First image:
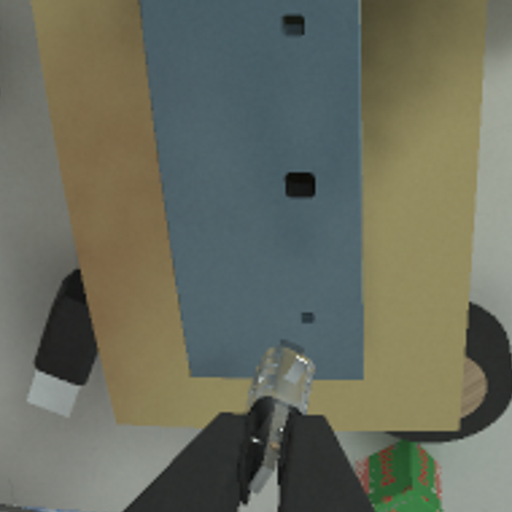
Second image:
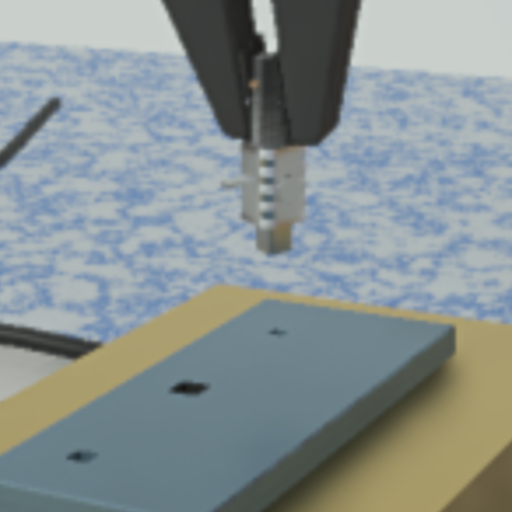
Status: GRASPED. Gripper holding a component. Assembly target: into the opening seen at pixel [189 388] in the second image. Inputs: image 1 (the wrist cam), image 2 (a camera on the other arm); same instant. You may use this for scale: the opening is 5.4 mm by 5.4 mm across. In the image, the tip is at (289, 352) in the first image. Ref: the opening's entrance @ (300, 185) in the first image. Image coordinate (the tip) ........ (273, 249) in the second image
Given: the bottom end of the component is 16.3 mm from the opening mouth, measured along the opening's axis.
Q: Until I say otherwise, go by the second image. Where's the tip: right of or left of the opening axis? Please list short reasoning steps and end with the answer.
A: Tip at (273, 249), opening at (189, 388)
Gap along the axis ≈ 16.3 mm
Pushed straight in, it lands at (274, 343)
Its miss has a component of 85.4 px right
Scale that way ≈ 6.24 px/mm
Offset = 85.4 / 6.24 = 13.7 mm
Answer: right
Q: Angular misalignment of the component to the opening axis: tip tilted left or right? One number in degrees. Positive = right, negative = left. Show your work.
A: Tip at (273, 249)
30 mm back along its center line: (273, 74)
If it were straight, that would be at (272, 70)
The difference has a component of 0.4 px right
At about 6.26 px/mm, that's 0.4 / 6.26 = 0.1 mm
Its tail end leans asin(0.1 / 30) = 0° that way
Answer: 0
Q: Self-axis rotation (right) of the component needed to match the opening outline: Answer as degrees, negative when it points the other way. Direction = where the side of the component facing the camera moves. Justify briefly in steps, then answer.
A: Across its tip, its midline runs from (262, 252) to (285, 246)
Matched to the opening, that would run from (267, 254) to (280, 244)
So it's rolled about 28° left
Answer: 28
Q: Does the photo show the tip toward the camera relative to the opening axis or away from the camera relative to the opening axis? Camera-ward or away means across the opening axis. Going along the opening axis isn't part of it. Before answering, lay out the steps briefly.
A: The second image: tip at (273, 249), opening at (189, 388)
The first image: tip at (289, 352), opening at (300, 185)
Let g be the gap along the axis, d the offset away from the second image's camera, and s the offset to the right in the second image
s ≈ 13.7 mm
In the second image it looks 22.5 mm out along the axis: 0.94 g + 0.34 d - 0.01 s = 22.5
In the first image it looks 1.8 mm across the axis (right is positive): 0.6 d - 0.8 s = 1.8
Solving: g = 16.4 mm, d = 21.3 mm
Answer: away
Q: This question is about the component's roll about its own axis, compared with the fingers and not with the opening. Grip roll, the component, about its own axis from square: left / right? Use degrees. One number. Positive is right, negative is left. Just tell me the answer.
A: -28
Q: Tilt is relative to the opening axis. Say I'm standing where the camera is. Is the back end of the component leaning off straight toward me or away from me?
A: Toward
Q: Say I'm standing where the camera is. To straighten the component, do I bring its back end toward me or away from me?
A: Away
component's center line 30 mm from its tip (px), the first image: (263, 465)
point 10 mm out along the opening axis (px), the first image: (296, 216)
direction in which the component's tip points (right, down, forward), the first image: [0.05, -0.42, 0.91]
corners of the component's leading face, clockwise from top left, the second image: (253, 248), (277, 242), (293, 250), (270, 256)
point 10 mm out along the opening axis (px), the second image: (188, 327)
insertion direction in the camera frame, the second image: [0.01, 0.98, 0.21]
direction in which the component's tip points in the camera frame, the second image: [0.01, 0.95, 0.32]
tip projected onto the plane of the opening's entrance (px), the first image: (295, 296)
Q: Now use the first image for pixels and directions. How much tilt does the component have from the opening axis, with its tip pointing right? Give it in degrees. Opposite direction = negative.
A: 4
